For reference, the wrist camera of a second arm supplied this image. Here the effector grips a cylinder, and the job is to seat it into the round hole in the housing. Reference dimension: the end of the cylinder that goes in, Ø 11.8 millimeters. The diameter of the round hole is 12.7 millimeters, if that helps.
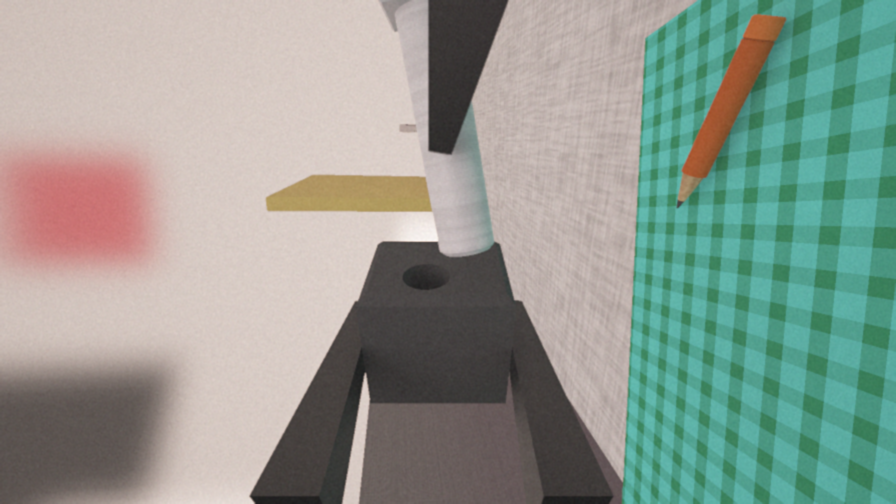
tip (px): (467, 250)
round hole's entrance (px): (426, 276)
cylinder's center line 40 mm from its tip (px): (432, 48)
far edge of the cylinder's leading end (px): (467, 245)
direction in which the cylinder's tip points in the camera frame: [0.18, 0.96, 0.21]
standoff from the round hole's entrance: 15.4 mm
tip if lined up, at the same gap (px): (424, 223)
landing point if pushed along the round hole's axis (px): (466, 307)

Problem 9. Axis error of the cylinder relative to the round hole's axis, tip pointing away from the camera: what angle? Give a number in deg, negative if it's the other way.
-16.8

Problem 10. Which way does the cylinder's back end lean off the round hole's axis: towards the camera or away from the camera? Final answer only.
away

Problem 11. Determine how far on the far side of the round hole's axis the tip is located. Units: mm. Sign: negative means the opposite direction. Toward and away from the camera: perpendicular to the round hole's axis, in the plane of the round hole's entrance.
-13.8

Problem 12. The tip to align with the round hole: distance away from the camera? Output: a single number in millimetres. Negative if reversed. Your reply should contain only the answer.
13.8

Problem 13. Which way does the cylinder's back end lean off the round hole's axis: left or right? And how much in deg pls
left, 10.2°
